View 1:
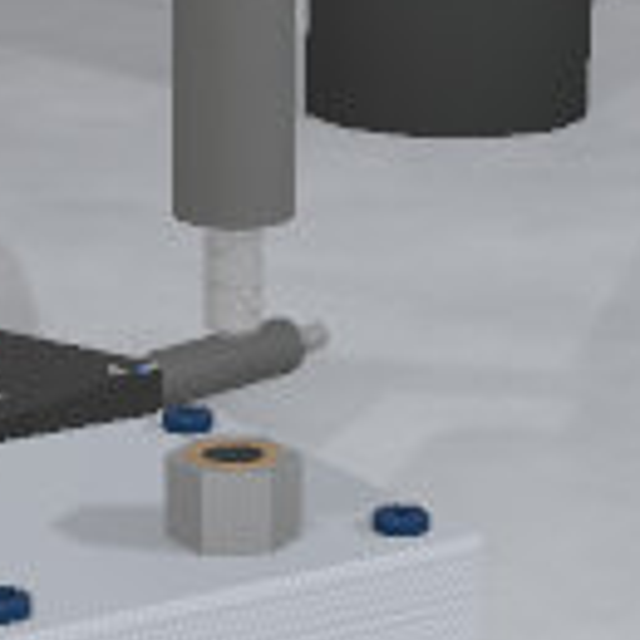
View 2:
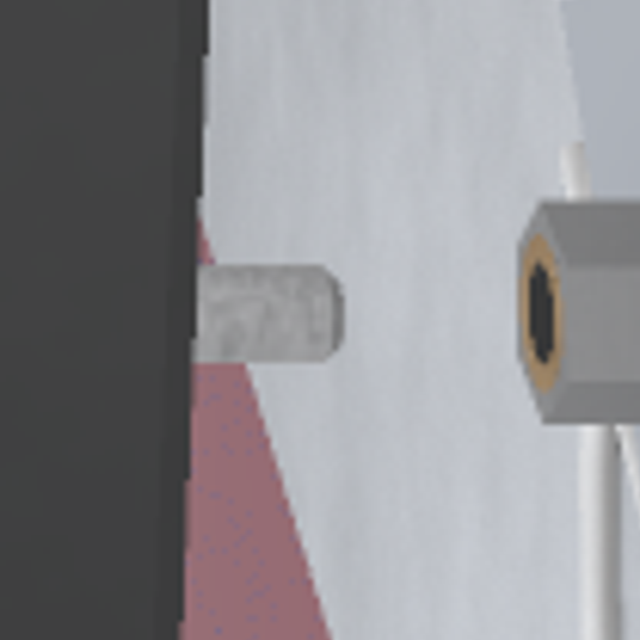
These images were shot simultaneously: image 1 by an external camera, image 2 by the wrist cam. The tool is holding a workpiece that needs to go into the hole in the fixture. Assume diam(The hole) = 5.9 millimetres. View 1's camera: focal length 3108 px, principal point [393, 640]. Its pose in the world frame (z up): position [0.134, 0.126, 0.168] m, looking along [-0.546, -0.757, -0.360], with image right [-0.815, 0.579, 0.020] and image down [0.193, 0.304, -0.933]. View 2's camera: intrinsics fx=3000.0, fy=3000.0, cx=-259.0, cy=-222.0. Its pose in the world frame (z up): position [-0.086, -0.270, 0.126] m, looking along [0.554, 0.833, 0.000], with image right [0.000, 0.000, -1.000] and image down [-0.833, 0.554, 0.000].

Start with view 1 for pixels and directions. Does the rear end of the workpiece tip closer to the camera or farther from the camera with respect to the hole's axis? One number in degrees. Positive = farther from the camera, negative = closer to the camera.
0
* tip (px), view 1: [233, 332]
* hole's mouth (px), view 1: [233, 454]
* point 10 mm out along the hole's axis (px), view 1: [233, 351]
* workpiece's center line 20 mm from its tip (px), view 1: [233, 116]
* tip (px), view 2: [338, 313]
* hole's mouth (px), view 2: [541, 313]
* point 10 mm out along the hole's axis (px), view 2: [369, 313]
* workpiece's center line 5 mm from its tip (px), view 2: [252, 313]
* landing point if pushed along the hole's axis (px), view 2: [541, 313]
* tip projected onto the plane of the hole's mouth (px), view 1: [233, 454]
